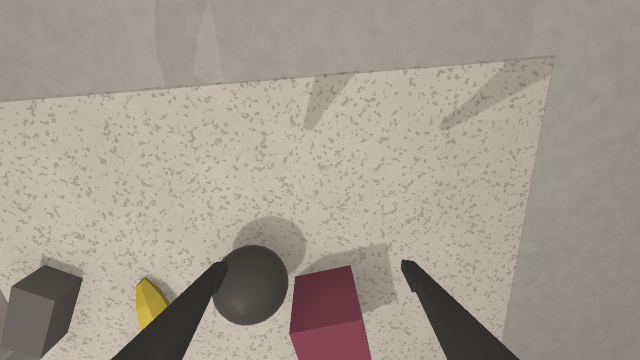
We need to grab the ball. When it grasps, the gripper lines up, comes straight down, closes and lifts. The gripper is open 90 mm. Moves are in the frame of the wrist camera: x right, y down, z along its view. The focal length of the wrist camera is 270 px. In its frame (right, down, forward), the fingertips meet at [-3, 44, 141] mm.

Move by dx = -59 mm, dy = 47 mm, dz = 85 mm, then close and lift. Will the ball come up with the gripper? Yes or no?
Yes

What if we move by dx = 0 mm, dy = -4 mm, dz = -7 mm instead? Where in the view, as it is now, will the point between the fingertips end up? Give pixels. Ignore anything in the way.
[314, 260]

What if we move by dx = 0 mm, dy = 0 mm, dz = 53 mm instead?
[316, 241]
